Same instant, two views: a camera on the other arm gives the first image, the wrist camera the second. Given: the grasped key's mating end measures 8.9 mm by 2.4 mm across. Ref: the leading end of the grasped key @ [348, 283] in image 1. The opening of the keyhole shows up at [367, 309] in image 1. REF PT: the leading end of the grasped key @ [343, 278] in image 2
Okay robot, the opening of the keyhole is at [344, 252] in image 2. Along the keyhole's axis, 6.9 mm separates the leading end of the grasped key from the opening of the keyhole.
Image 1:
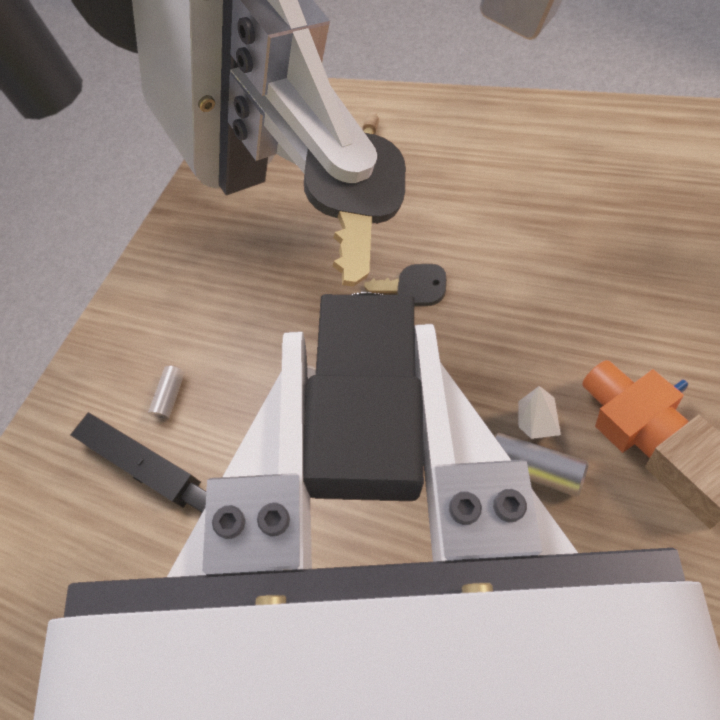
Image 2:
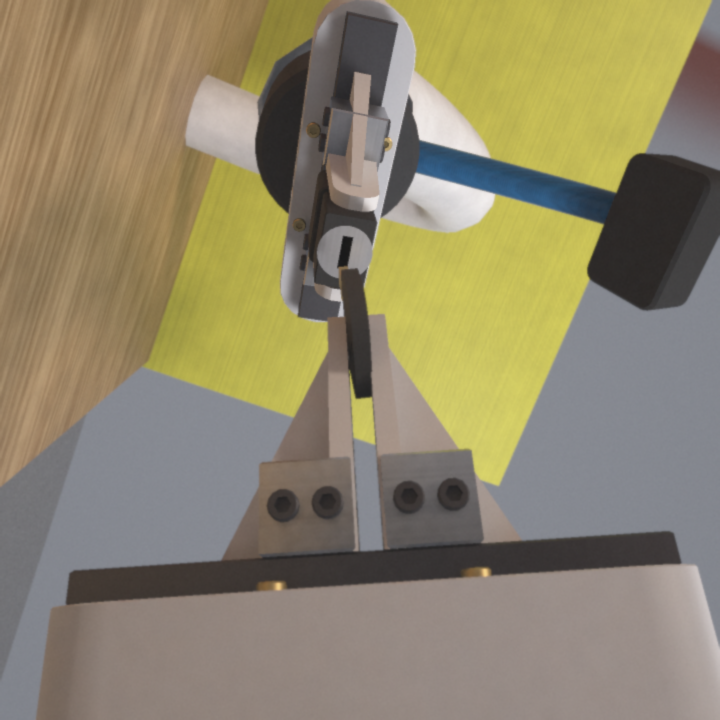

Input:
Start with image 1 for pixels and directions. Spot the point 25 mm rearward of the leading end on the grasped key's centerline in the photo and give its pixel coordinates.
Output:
[354, 195]

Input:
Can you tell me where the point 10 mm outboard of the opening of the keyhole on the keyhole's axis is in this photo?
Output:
[368, 272]

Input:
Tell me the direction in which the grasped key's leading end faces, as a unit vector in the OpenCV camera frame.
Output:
[-0.05, 0.92, -0.38]

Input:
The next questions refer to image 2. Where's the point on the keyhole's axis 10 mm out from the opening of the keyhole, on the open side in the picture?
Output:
[346, 266]

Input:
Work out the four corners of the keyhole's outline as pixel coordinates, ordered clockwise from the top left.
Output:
[342, 235], [353, 237], [347, 269], [336, 268]

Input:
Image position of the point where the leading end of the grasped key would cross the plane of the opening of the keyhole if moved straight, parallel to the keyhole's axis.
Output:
[342, 268]

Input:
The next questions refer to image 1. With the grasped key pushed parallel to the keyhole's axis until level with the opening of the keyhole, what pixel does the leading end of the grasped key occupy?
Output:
[347, 309]

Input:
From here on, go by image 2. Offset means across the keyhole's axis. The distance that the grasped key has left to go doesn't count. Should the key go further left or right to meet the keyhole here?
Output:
right

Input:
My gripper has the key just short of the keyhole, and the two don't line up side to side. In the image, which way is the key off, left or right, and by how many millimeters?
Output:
Left, 1 mm

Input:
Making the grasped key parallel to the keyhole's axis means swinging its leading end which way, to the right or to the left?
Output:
right

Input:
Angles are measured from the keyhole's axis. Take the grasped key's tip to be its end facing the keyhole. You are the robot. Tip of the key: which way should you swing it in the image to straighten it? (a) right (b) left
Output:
a

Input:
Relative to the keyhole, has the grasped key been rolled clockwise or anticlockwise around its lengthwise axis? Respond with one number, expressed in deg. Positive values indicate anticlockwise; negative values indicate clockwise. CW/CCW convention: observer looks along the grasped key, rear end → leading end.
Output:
14

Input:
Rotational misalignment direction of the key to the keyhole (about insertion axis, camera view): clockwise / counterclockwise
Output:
counterclockwise

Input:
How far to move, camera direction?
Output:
4 mm toward the camera.

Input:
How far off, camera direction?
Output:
4 mm too far from the camera.
